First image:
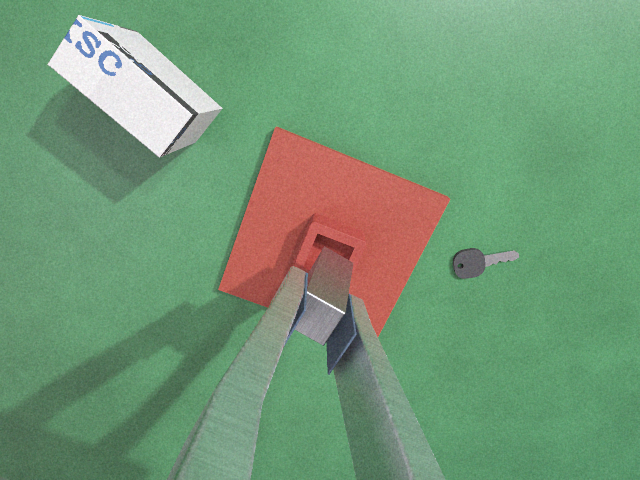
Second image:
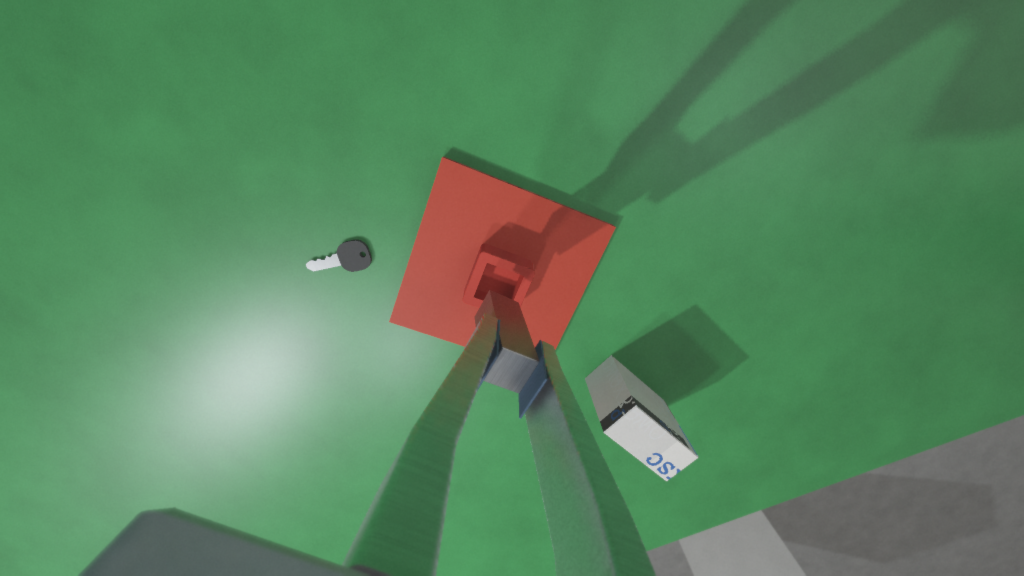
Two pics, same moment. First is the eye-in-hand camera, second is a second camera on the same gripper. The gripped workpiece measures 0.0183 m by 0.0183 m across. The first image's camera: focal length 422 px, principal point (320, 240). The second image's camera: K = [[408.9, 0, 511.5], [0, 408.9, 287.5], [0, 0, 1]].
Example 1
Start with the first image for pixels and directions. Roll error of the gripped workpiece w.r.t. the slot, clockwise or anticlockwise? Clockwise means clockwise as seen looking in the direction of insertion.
clockwise
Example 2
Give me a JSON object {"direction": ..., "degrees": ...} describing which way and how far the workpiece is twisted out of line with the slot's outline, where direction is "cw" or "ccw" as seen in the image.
{"direction": "cw", "degrees": 7}
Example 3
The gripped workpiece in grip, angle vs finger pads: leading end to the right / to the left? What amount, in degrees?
right, 9 degrees
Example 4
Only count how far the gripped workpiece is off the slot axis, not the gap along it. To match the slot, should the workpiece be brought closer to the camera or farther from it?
Farther
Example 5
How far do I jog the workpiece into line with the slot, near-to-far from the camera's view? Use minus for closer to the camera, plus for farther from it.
+4.0 mm
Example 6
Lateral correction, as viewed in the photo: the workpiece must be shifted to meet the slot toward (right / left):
Left
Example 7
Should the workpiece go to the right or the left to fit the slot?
It should go to the left.
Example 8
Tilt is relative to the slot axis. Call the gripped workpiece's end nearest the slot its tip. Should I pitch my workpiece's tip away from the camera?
No.
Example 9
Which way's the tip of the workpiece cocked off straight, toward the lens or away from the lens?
Away
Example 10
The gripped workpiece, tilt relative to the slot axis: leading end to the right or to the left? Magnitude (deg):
right, 6 degrees
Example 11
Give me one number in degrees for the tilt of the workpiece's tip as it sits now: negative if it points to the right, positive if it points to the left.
-6°
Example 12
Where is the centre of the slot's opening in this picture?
(328, 257)
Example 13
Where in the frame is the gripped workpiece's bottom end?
(330, 267)
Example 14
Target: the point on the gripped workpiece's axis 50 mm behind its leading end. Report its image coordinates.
(318, 309)
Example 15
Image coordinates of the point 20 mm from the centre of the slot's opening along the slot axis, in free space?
(328, 271)
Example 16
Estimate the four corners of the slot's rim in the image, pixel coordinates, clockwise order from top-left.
(317, 233), (354, 247), (339, 281), (303, 267)
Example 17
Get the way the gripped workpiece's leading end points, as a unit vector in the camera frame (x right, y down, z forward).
[0.13, -0.30, 0.94]
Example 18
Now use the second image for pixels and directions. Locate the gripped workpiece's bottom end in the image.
(496, 309)
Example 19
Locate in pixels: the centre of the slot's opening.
(498, 286)
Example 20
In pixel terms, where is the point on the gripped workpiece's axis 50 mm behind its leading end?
(508, 359)
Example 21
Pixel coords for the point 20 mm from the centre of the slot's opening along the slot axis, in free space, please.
(498, 299)
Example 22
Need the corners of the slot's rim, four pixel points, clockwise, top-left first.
(487, 262), (524, 276), (509, 309), (473, 297)
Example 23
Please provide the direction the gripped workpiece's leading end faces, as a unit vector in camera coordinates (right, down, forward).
[-0.14, -0.41, 0.90]
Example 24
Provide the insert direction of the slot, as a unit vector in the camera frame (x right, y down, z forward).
[-0.03, -0.37, 0.93]
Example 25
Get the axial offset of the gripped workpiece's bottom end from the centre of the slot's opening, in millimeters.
23.8 mm
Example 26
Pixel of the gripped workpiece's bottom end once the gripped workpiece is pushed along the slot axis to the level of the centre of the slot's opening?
(496, 293)
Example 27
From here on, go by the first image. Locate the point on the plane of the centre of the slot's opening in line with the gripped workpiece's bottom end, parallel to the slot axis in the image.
(330, 251)
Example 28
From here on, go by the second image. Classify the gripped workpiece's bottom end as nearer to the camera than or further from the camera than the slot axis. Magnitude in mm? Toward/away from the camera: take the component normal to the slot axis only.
further, 4.1 mm
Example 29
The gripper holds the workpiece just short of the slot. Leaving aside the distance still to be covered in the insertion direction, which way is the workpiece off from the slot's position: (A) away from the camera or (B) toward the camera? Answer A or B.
A
